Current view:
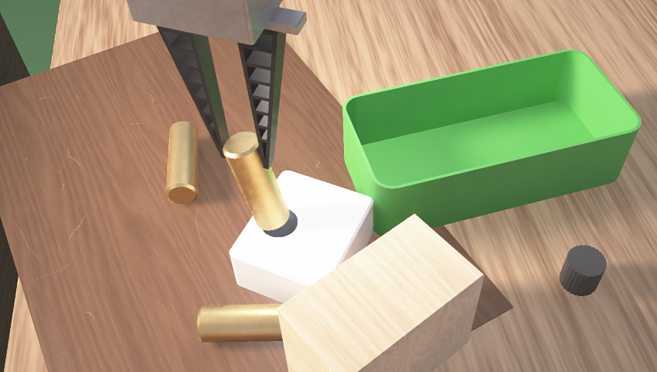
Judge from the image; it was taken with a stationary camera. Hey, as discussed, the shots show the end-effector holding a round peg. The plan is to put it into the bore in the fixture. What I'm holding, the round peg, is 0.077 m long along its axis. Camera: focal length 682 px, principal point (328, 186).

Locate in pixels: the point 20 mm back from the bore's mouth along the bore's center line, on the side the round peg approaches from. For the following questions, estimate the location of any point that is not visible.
(276, 205)
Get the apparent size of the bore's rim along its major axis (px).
37 px
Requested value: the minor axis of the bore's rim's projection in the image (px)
29 px
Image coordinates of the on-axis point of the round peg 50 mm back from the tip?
(252, 171)
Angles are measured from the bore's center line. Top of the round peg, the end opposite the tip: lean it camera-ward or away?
Camera-ward
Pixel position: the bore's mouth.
(279, 222)
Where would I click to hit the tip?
(273, 218)
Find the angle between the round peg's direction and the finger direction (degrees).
12.0°
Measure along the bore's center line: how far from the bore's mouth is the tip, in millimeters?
3.2 mm
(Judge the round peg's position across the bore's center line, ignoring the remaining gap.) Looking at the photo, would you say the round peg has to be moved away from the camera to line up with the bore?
No
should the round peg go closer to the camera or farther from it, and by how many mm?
closer to the camera, 1.8 mm
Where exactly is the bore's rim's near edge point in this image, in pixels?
(281, 237)
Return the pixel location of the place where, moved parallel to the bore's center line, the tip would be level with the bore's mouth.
(273, 221)
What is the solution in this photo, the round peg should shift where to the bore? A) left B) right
B
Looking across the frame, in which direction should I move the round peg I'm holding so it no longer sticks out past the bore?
To the right.
